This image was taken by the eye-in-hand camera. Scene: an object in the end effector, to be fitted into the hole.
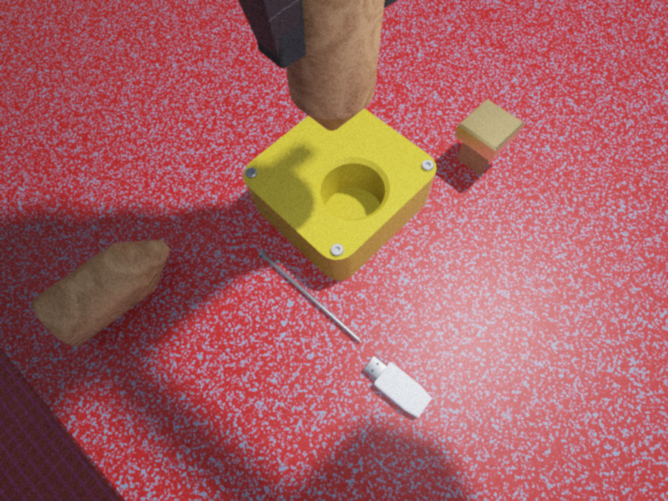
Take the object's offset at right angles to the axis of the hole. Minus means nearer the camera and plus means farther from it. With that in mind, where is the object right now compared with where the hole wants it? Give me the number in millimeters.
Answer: +1 mm
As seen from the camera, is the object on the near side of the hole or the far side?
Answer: far
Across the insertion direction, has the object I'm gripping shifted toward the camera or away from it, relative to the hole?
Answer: It has shifted away from the camera.
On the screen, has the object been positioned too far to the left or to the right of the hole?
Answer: It has been positioned too far to the left.
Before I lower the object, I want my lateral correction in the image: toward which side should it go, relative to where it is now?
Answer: The right.
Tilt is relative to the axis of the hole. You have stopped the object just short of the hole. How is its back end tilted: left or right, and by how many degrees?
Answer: Right, 3°
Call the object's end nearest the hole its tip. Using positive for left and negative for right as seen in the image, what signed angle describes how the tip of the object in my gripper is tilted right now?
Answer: 3°
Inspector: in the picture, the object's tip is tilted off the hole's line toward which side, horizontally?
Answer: Left
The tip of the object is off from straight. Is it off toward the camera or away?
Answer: toward
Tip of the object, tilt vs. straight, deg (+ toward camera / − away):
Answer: 3°
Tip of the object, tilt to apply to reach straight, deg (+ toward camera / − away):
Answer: -3°
